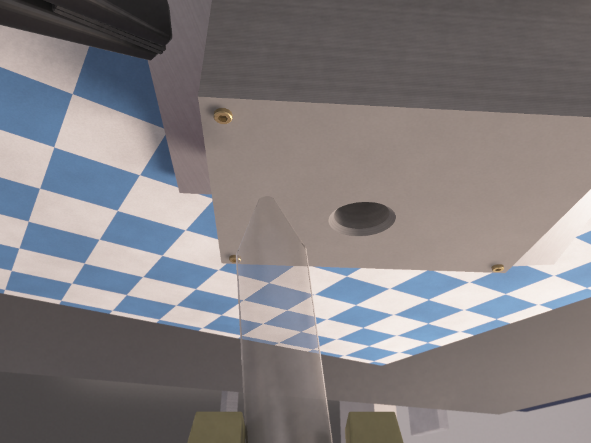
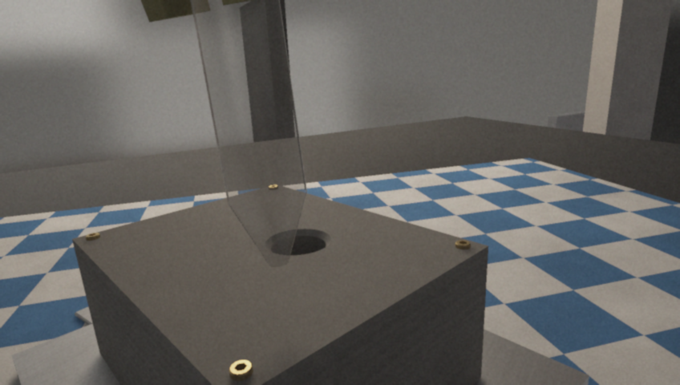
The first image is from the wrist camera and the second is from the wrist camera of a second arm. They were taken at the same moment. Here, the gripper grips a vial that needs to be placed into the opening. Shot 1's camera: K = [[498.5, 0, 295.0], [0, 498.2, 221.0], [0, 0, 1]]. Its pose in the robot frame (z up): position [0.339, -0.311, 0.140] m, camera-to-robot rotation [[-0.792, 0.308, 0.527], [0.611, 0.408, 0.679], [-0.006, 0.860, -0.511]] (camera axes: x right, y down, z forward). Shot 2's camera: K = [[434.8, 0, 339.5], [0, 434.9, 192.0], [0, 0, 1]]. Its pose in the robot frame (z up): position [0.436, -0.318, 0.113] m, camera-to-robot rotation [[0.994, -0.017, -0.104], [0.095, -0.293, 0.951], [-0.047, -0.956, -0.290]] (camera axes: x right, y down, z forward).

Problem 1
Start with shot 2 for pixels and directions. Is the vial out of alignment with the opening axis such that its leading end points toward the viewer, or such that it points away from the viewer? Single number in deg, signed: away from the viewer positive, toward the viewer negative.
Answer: -5

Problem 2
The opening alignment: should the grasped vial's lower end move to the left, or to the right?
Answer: Right

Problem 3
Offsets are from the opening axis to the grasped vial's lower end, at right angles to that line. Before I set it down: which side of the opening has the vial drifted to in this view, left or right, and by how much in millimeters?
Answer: Left, 6 millimeters

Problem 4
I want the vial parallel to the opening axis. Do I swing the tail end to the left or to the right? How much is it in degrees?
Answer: Right, 4°

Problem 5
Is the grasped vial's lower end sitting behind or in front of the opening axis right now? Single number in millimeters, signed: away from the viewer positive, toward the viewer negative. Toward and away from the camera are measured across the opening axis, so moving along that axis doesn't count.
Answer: -42

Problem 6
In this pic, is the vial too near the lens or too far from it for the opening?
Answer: Too near
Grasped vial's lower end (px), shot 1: (266, 200)
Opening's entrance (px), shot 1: (361, 220)
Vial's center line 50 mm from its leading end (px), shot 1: (285, 400)
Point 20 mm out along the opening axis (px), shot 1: (365, 276)
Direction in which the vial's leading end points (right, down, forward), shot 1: [-0.11, -0.86, 0.50]
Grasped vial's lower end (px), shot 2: (278, 263)
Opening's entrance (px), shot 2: (298, 241)
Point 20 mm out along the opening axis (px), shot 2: (293, 182)
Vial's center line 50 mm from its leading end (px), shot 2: (241, 33)
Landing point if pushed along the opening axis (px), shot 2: (283, 312)
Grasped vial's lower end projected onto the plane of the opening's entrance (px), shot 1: (268, 162)
